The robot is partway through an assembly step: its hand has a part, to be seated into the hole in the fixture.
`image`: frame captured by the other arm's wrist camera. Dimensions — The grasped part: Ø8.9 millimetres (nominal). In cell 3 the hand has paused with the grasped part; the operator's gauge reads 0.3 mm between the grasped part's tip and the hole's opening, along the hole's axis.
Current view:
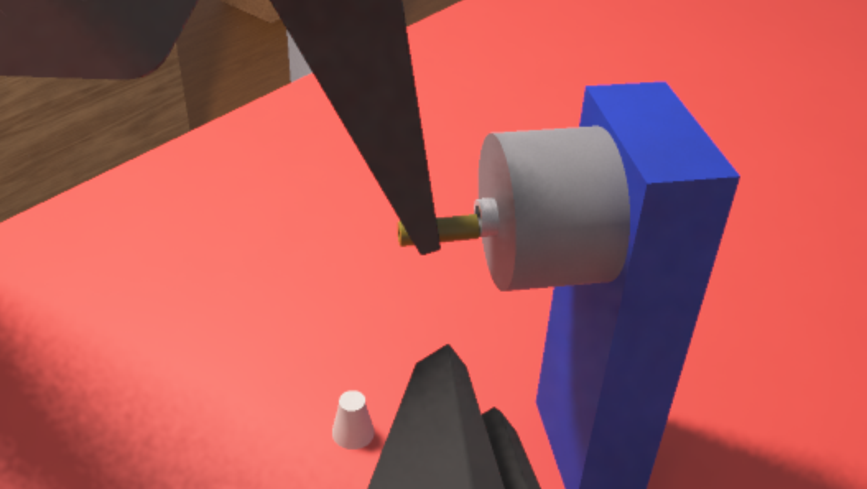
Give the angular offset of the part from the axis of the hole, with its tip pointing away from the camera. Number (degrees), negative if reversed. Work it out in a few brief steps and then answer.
If it were straight, the part would be seen about 78° from end-on
It's seen about 77° from end-on
Its back end leans 78 - 77 = 1° toward the camera, so its tip points away from the camera
Answer: 1

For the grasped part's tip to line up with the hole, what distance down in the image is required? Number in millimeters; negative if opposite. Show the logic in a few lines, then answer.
Tip at (476, 226), hole at (477, 218)
Gap along the axis ≈ 0.3 mm
Pushed straight in, it lands at (477, 226)
Its miss has a component of 8.0 px down in the image
Scale that way ≈ 2.87 px/mm
Offset = 8.0 / 2.87 = 2.8 mm
Answer: -2.8
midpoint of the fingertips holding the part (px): (427, 236)
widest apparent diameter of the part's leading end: 25 px
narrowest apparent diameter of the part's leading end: 6 px
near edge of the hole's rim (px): (480, 217)
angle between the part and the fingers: 74°
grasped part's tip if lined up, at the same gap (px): (477, 218)
